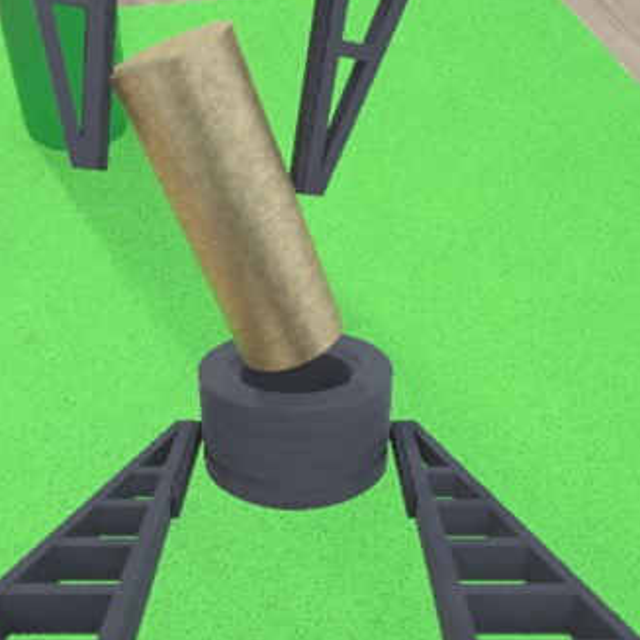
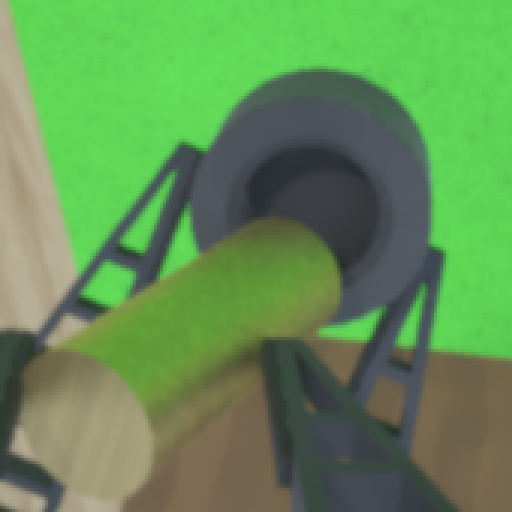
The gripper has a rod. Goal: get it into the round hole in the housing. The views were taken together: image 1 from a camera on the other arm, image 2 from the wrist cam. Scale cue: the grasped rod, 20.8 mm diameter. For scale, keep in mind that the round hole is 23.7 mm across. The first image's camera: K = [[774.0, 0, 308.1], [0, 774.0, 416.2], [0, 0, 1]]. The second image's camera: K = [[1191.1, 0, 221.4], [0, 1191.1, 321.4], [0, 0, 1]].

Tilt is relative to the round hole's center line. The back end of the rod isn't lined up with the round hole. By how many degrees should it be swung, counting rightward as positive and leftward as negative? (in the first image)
+20°
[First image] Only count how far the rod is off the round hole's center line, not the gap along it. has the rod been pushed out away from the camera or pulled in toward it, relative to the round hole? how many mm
pulled in toward the camera, 8.0 mm
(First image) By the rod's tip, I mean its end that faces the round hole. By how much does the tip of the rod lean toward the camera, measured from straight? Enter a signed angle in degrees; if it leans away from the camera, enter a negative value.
-9°
